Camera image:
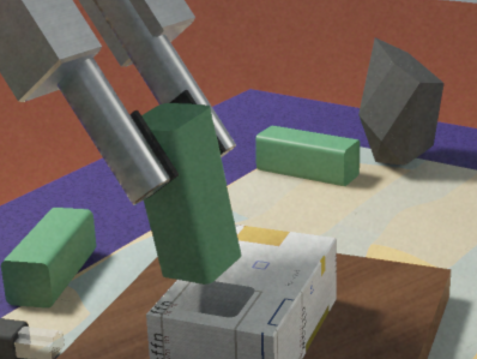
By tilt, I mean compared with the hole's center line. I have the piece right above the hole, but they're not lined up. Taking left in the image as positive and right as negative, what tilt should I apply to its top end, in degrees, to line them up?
-9°
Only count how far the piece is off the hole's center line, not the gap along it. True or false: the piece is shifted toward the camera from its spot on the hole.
False
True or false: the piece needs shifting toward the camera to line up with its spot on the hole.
True
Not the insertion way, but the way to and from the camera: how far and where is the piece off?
2 mm too far from the camera
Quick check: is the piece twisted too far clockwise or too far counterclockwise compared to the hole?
clockwise
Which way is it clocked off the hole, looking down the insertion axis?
Clockwise
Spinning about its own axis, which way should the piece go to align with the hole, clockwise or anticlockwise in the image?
It should go anticlockwise.
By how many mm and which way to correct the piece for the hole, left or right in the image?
5 mm right
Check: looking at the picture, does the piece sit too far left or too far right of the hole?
Too far left
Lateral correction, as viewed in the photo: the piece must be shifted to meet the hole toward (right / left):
Right
